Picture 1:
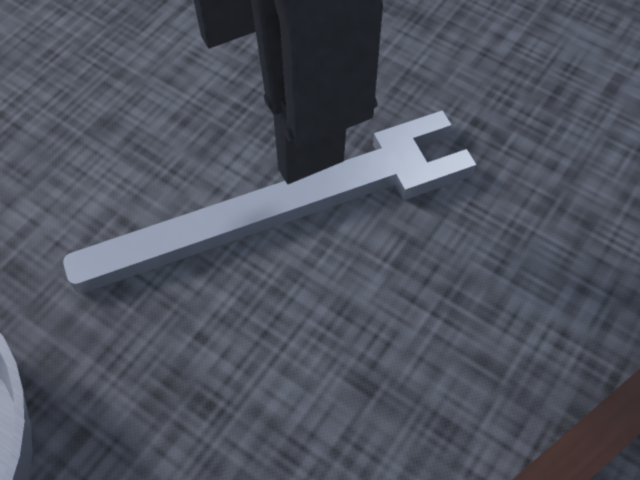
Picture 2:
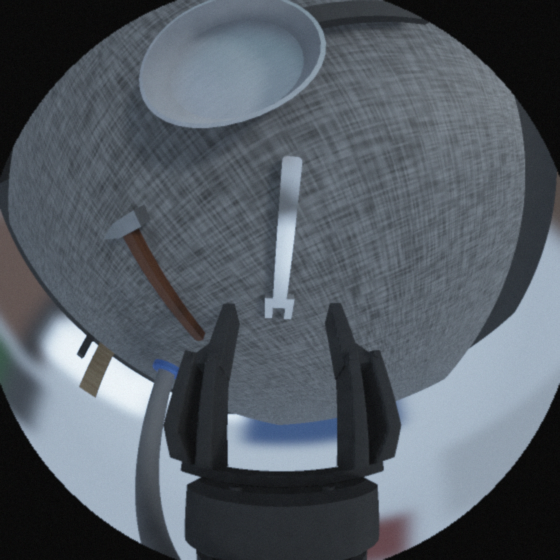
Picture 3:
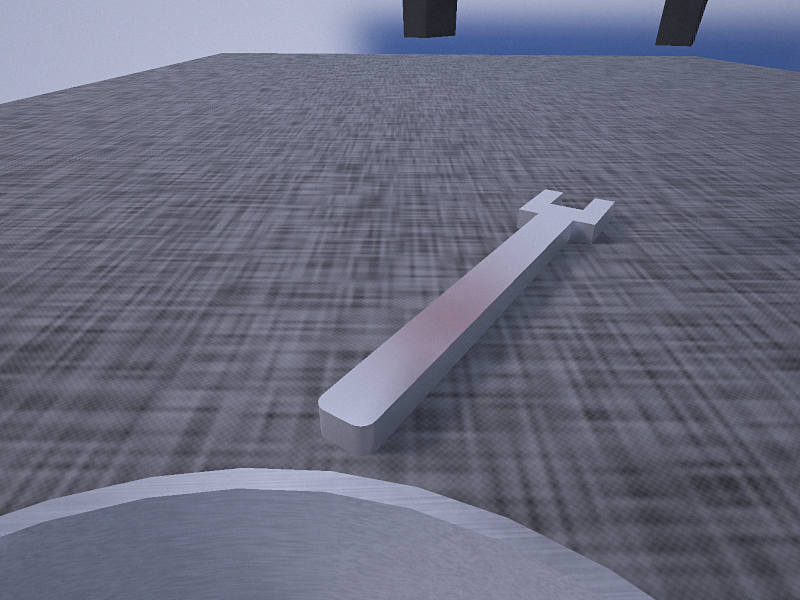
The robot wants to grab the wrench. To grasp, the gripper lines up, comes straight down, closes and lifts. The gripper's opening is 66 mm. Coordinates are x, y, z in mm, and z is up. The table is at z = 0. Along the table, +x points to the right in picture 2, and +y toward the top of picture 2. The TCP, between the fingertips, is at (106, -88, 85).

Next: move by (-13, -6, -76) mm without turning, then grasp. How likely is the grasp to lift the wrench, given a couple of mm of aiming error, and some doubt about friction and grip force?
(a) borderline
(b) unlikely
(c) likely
a
